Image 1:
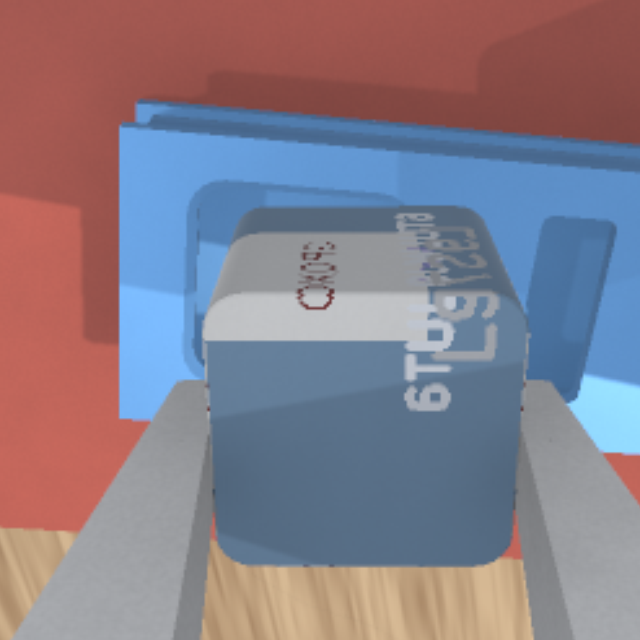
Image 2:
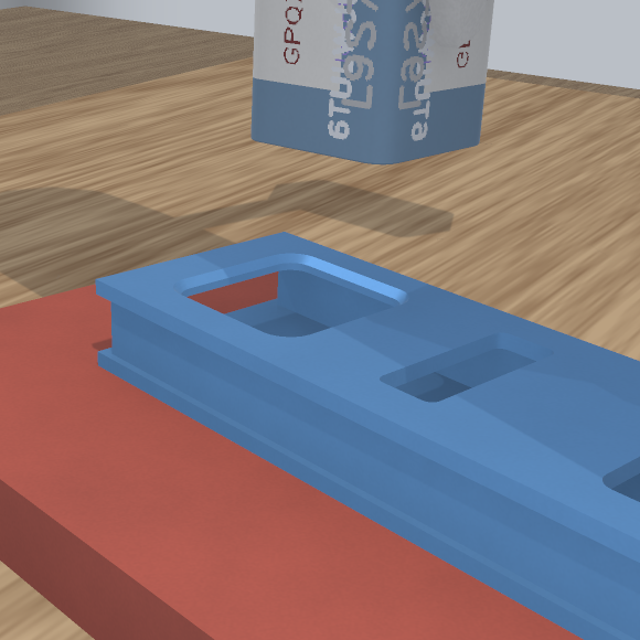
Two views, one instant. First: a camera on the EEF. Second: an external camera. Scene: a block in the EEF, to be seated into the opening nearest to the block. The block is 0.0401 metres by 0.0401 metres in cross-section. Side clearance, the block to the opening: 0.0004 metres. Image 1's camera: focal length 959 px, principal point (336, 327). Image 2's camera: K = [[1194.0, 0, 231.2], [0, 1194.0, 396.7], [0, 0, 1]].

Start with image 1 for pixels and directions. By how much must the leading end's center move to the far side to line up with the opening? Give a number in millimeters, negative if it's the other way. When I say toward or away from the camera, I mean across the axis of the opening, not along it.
10.2
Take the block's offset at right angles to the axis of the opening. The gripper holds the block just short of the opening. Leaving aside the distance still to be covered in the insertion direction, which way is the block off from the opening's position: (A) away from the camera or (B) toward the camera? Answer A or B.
B
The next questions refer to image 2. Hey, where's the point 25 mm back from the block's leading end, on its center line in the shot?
(372, 27)
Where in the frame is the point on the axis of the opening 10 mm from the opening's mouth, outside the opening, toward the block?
(292, 252)
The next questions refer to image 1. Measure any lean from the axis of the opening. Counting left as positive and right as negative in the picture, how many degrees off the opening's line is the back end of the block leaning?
2°
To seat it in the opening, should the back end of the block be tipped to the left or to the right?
right
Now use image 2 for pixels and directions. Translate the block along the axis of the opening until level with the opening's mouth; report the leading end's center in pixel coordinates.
(354, 293)
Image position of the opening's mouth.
(290, 291)
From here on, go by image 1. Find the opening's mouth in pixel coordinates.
(295, 293)
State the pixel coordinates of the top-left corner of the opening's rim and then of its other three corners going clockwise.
(198, 187), (407, 205), (383, 388), (191, 374)
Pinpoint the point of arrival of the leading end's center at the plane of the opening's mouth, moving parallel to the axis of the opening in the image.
(351, 243)
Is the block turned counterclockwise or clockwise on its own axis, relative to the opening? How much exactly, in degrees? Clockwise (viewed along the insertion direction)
counterclockwise, 6°
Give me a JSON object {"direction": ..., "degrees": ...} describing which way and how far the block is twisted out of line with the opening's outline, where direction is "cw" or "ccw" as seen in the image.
{"direction": "ccw", "degrees": 6}
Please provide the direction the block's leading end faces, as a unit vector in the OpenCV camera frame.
[0.01, -0.40, 0.92]
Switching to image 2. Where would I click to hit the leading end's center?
(365, 141)
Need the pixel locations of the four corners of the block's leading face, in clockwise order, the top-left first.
(241, 138), (350, 120), (488, 143), (382, 167)
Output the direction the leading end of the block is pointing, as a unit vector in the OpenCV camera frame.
[-0.02, 0.92, 0.39]
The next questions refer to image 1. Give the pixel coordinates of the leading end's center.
(360, 324)
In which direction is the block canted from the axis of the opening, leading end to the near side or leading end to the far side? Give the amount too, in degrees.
far side, 2°
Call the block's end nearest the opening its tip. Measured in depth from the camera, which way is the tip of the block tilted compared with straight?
Away from the camera
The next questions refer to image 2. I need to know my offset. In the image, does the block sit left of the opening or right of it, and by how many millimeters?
Right of it, 15.4 mm
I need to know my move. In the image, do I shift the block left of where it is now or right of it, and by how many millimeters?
Left of it, 15.4 mm
